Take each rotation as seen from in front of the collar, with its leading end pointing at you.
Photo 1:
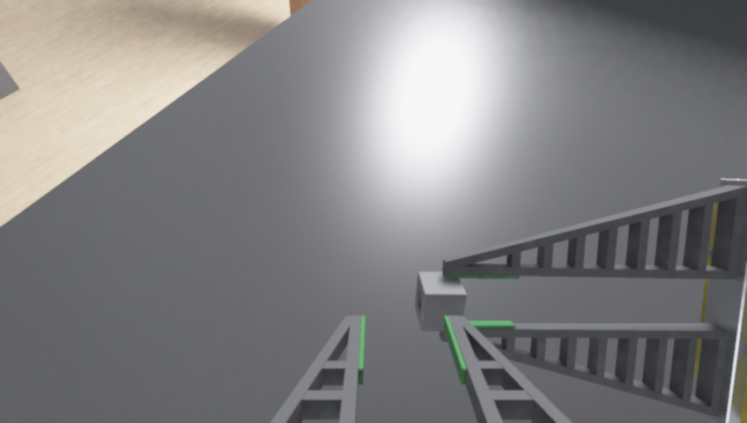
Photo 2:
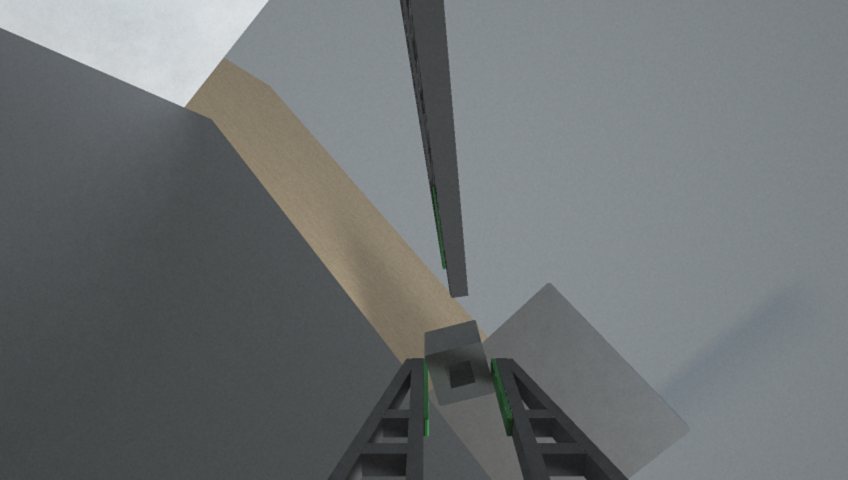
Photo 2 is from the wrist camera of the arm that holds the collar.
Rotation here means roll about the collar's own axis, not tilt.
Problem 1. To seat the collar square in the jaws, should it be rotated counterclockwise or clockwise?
Counterclockwise

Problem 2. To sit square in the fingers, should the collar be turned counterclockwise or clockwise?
Counterclockwise
